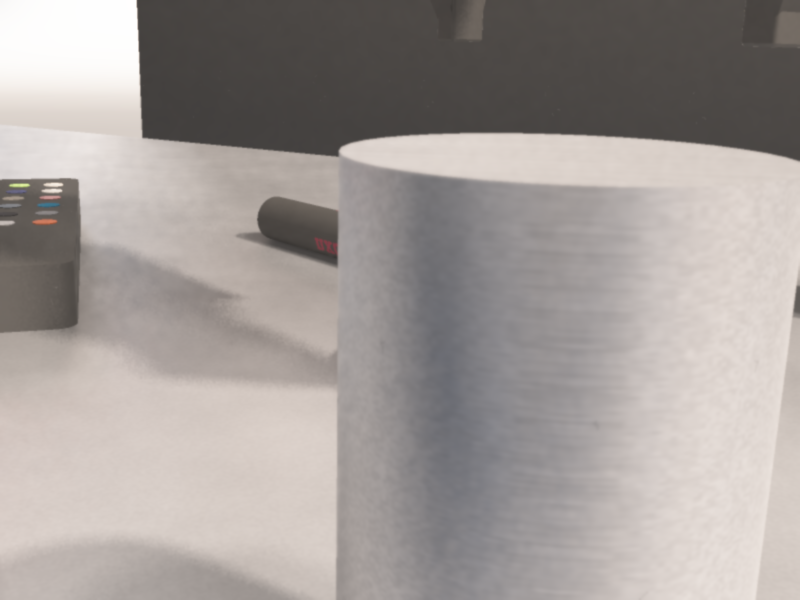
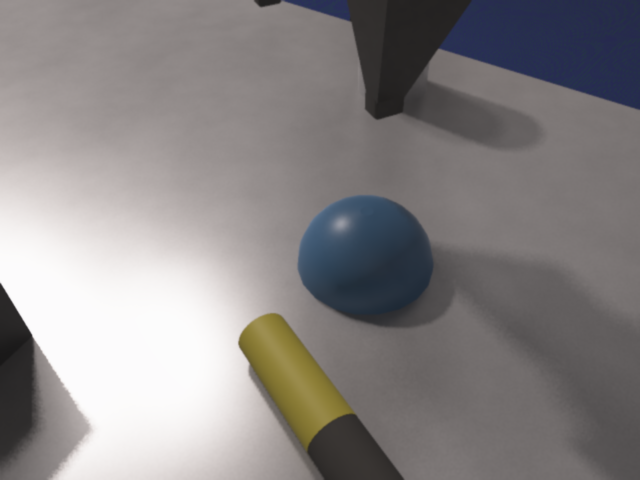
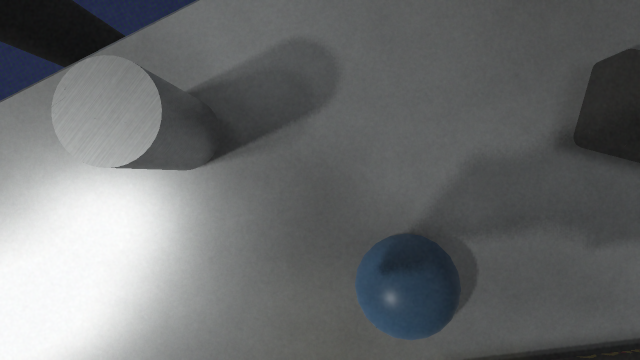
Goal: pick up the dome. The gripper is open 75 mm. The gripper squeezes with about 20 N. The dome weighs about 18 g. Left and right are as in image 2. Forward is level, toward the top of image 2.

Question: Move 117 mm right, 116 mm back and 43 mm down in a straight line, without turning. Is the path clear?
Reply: Yes
